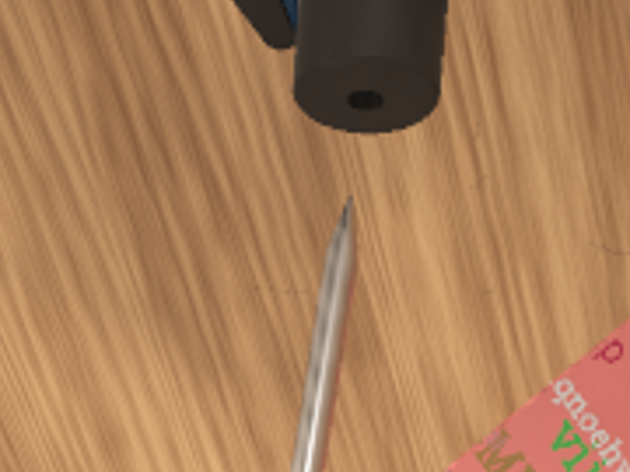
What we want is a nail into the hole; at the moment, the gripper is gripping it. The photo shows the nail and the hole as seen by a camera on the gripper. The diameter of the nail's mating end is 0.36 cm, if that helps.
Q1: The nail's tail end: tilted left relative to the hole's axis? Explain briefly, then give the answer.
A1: Tip at (351, 197)
20 mm back along its center line: (317, 403)
If it were straight, that would be at (335, 405)
The difference has a component of 18.2 px left
At about 9.53 px/mm, that's 18.2 / 9.53 = 1.9 mm
Its tail end leans asin(1.9 / 20) = 5° that way, so its tip points right
So: yes

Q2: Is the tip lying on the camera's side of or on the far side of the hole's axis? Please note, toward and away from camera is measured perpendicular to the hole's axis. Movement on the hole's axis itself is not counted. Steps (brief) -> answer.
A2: Tip at (351, 197), hole at (365, 100)
Gap along the axis ≈ 10.5 mm
Pushed straight in, it lands at (359, 80)
Its miss has a component of 19.3 px towards the camera
Scale that way ≈ 5.18 px/mm
Offset = 19.3 / 5.18 = 3.7 mm
So: camera's side

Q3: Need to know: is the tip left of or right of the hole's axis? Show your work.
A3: Tip at (351, 197), hole at (365, 100)
Gap along the axis ≈ 10.5 mm
Pushed straight in, it lands at (359, 80)
Its miss has a component of 7.6 px left
Scale that way ≈ 9.91 px/mm
Offset = 7.6 / 9.91 = 0.8 mm
So: left
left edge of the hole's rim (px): (346, 99)
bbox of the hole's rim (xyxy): [346, 90, 385, 110]
